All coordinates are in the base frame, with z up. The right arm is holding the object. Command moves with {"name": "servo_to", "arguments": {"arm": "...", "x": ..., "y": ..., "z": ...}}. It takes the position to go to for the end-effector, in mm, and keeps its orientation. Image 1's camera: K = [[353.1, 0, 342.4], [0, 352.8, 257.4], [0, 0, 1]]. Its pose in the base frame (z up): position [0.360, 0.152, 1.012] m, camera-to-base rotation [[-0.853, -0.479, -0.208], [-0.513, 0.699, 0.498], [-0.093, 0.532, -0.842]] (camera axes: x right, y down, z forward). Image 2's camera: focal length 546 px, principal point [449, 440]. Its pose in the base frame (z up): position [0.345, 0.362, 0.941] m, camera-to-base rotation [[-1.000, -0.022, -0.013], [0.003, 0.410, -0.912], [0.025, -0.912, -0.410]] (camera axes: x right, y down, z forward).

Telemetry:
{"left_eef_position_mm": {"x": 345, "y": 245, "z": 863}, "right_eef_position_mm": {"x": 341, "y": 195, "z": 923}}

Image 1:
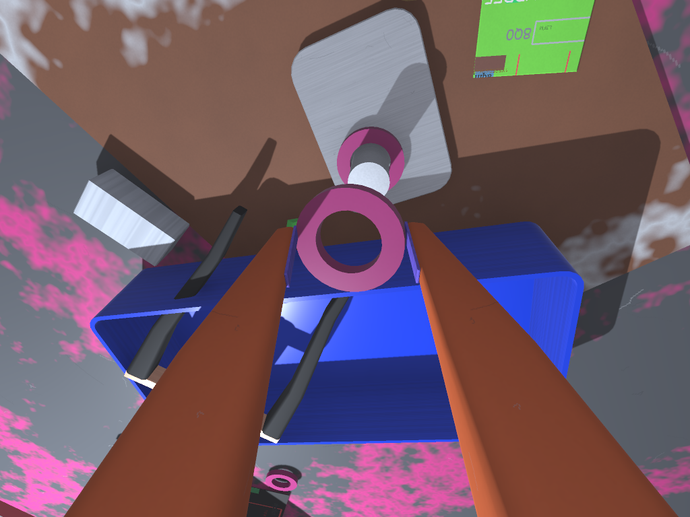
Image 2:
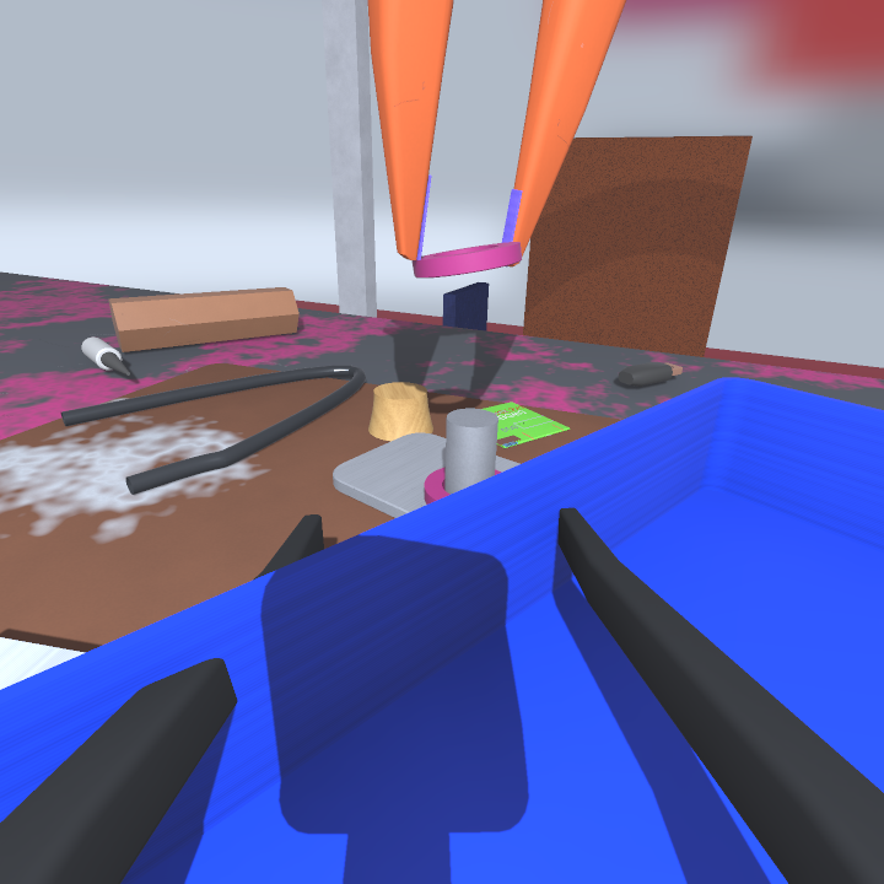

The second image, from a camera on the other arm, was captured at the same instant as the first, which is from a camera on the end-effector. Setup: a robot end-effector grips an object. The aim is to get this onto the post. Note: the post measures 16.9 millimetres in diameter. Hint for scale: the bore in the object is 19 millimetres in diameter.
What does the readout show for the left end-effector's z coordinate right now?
863
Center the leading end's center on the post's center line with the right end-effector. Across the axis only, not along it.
{"name": "servo_to", "arguments": {"arm": "right", "x": 338, "y": 194, "z": 923}}
